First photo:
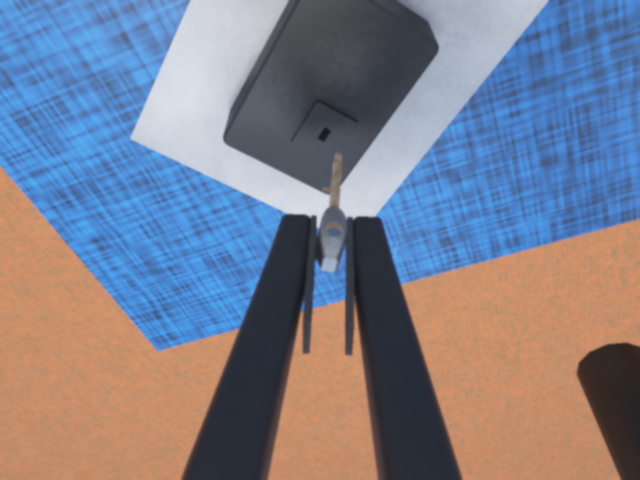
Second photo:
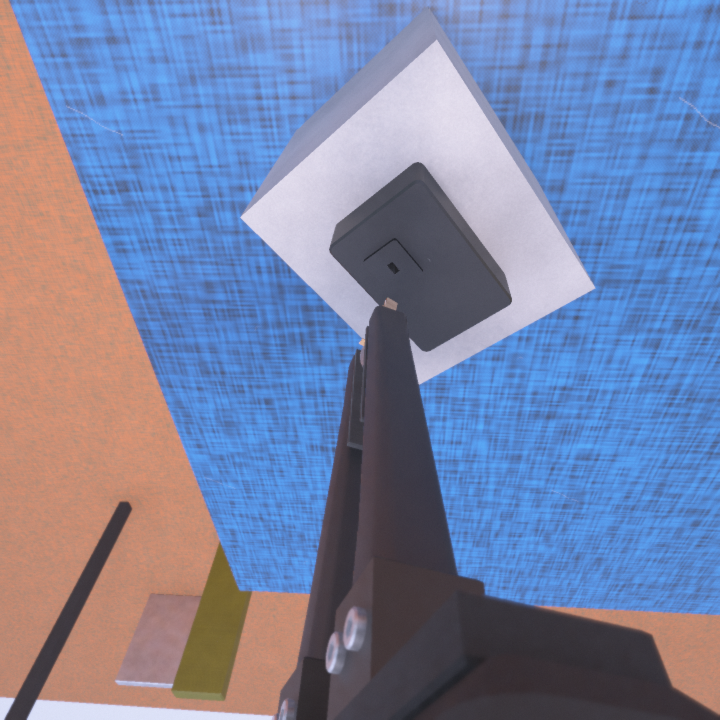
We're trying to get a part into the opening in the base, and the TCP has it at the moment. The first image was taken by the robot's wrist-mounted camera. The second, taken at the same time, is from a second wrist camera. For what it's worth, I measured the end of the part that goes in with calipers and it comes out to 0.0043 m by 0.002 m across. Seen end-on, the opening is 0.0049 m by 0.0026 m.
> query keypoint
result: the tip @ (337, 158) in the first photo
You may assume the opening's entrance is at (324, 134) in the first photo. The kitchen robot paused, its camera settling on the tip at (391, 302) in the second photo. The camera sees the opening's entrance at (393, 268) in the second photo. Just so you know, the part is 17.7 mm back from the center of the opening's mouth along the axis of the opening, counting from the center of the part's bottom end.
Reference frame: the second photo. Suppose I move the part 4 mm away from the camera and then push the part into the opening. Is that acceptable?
Not yet. That move goes the wrong way. Tilt the part's back end 4° right and 6° away from the camera, pivoting on its tip. Turn it 21° clockwise, as seen from its back end. Shift the part 4 mm towards the camera. Then slide it straight in.
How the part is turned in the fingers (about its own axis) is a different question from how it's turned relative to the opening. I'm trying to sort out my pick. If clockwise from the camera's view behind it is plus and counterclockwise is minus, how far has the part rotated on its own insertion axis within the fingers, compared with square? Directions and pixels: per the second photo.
8°
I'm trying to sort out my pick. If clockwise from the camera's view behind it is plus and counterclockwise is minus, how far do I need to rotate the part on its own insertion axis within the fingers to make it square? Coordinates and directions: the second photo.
-8°
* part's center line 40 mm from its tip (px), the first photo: (330, 250)
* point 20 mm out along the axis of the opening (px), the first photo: (324, 166)
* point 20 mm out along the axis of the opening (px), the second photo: (391, 295)
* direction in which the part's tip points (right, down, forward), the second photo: [0.14, -0.54, 0.83]
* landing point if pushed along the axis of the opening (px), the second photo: (392, 277)
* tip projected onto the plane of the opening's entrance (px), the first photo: (336, 131)
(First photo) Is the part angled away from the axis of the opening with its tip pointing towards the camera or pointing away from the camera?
towards
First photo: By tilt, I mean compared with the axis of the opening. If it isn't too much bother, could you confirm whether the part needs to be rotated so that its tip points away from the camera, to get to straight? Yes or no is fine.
Yes
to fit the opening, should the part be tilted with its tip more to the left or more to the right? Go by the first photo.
left
